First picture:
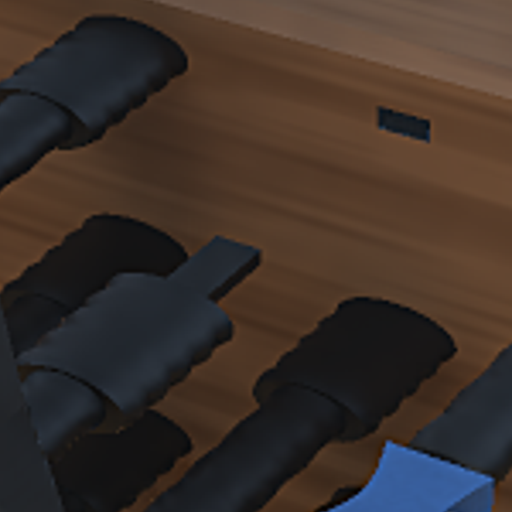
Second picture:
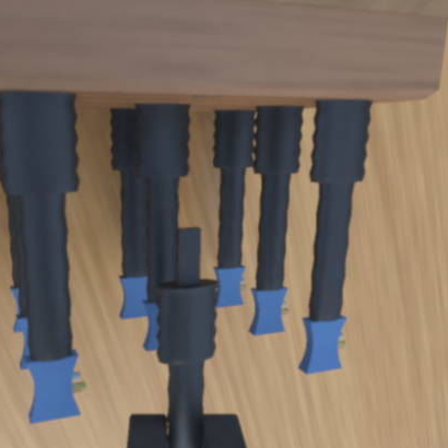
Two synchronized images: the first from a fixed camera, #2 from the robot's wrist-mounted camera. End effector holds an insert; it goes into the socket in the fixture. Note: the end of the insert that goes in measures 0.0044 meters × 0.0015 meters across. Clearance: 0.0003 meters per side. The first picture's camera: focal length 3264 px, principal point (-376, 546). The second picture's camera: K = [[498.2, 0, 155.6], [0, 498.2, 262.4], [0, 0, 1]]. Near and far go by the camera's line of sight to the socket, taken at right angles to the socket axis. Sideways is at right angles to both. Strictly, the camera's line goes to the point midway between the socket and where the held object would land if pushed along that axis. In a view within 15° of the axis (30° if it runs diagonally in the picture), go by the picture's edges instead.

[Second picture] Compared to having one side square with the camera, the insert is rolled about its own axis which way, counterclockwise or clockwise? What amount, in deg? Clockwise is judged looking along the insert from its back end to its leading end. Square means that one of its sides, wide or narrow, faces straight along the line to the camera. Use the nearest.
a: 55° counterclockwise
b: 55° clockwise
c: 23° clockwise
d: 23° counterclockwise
c
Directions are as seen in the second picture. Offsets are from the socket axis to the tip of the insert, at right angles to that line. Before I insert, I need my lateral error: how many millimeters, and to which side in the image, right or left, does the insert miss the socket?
2.7 mm, left
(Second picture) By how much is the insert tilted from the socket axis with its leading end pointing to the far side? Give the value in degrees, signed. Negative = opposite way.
0
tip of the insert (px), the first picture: (239, 249)
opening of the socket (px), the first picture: (403, 124)
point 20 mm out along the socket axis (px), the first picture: (282, 228)
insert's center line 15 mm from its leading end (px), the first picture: (141, 333)
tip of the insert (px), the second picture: (188, 228)
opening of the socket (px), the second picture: (206, 96)
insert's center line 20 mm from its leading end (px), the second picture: (187, 329)
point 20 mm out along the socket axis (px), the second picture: (203, 212)
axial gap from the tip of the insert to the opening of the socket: 23.1 mm
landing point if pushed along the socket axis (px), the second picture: (190, 97)
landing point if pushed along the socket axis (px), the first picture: (379, 129)
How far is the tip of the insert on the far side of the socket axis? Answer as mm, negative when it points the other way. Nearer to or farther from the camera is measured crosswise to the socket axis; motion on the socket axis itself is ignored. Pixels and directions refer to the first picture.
2.5
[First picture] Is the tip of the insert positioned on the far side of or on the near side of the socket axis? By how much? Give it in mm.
2.5 mm to the far side
